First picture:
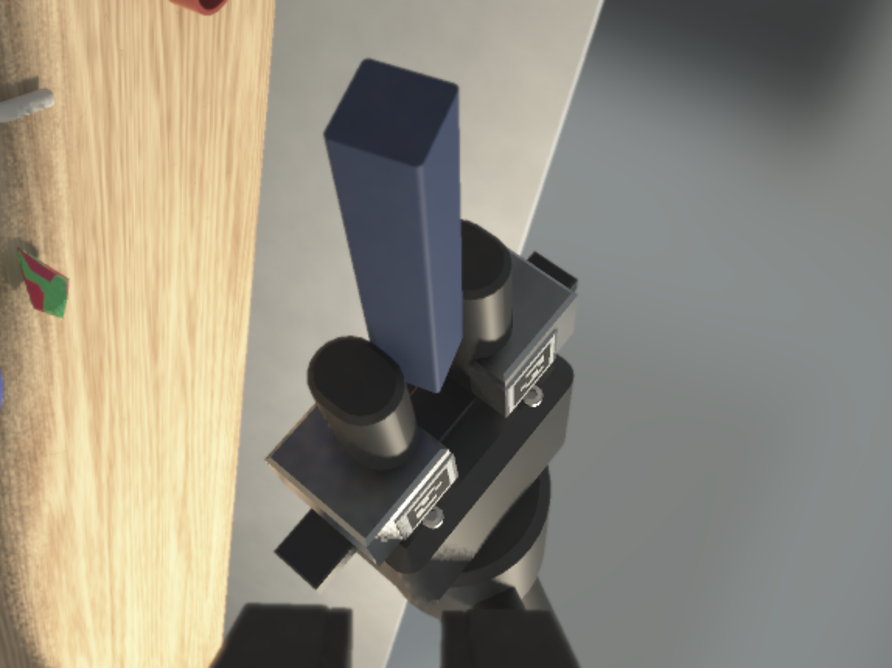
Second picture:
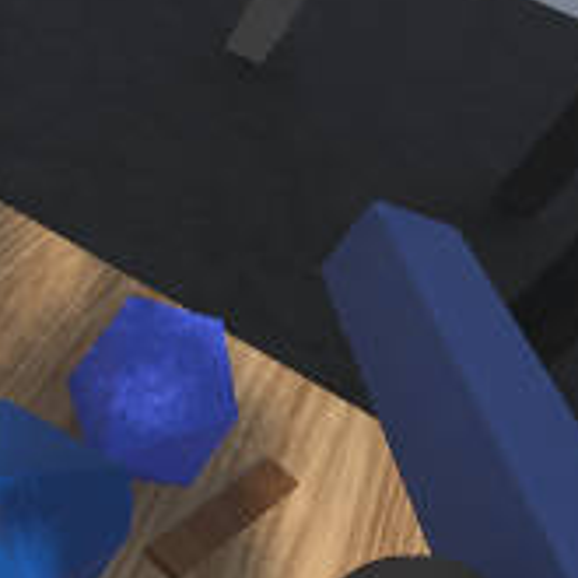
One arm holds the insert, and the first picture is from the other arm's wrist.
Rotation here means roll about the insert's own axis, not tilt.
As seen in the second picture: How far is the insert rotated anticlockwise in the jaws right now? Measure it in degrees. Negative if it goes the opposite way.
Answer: -18
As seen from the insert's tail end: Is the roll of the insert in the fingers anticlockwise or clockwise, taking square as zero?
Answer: Clockwise
